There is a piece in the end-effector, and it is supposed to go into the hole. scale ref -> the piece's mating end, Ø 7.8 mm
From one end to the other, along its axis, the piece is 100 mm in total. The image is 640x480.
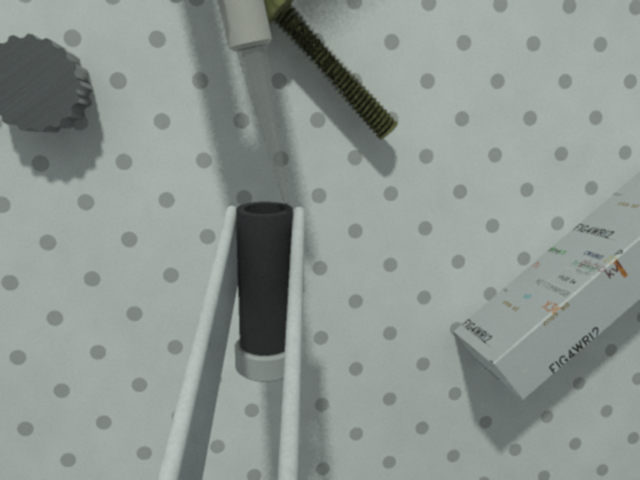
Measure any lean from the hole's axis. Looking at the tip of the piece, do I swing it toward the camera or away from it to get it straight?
Away
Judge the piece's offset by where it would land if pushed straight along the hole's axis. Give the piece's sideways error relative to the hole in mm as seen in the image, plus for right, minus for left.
+6.2 mm
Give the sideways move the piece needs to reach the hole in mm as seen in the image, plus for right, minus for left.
-6.2 mm
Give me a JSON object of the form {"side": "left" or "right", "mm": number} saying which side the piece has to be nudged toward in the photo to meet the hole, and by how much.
{"side": "left", "mm": 6.2}
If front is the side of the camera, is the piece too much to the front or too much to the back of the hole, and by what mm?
Too much to the front, 4.8 mm.
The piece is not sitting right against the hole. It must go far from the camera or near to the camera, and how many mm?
Far from the camera, by 4.8 mm.
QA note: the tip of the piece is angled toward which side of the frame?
Right
